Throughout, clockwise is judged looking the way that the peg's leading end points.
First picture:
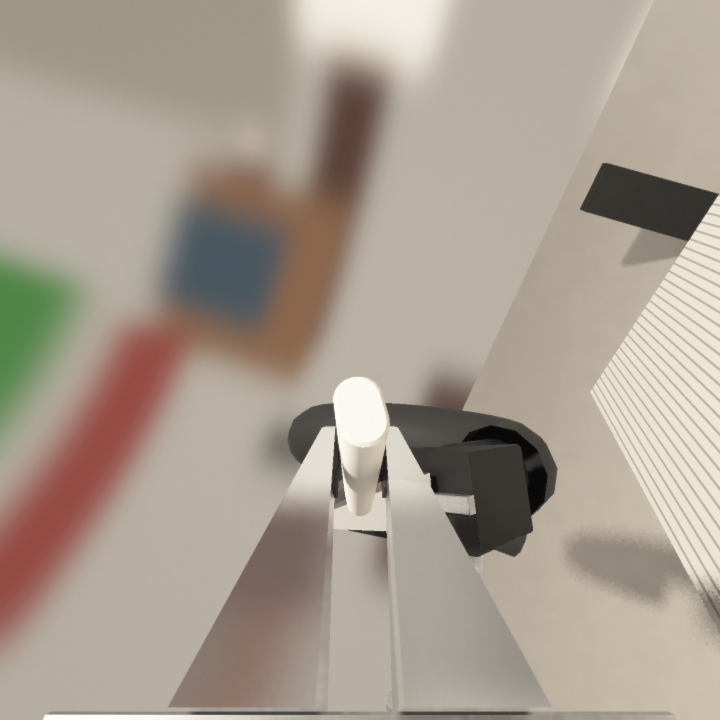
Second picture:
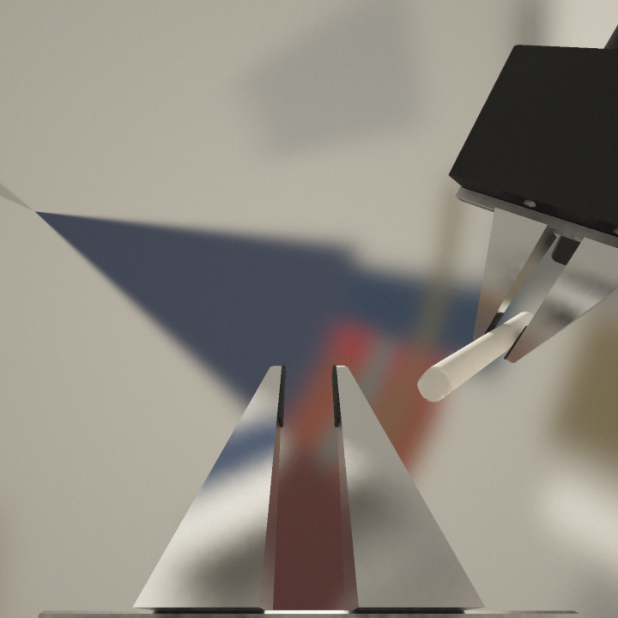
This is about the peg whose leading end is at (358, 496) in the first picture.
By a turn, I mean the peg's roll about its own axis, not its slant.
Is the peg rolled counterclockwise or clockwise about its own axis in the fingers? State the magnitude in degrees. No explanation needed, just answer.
counterclockwise, 12.8°
